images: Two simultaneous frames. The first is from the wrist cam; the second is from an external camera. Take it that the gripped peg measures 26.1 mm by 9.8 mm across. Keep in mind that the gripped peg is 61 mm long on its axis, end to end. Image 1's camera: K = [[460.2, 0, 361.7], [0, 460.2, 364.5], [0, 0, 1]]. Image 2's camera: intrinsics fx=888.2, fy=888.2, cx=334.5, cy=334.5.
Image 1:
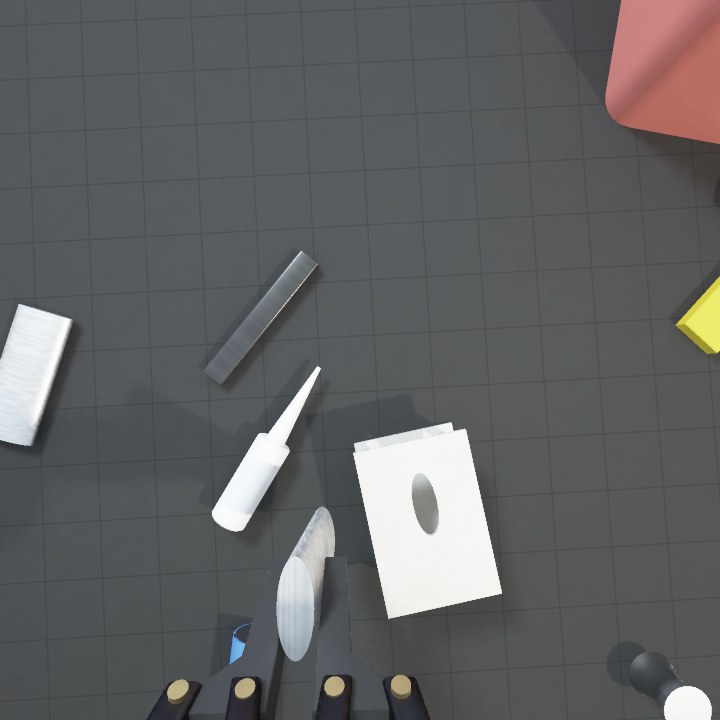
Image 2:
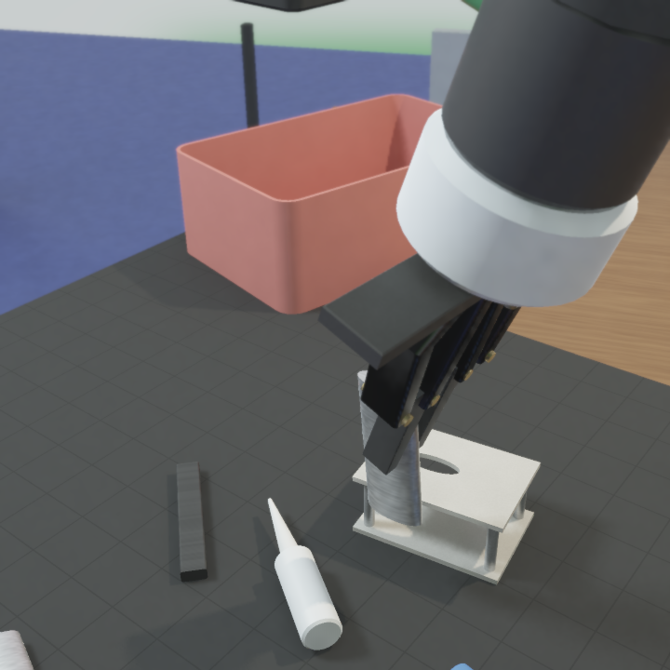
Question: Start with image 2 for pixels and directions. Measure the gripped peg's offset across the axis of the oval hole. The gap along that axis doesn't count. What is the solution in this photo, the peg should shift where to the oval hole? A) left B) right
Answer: B

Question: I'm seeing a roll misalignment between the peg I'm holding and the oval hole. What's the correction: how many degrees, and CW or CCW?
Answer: 11° CCW

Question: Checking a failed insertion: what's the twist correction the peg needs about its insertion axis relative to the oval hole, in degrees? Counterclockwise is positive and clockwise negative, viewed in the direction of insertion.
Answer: 11°

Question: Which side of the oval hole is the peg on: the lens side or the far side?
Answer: the lens side

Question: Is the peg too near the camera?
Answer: Yes

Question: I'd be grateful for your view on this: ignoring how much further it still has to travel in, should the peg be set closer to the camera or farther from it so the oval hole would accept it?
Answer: farther

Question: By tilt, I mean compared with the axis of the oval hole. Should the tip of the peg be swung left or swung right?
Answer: It should be swung left.

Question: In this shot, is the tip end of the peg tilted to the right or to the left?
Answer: It's tilted to the right.

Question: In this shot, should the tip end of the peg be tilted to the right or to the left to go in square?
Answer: It should be tilted to the left.
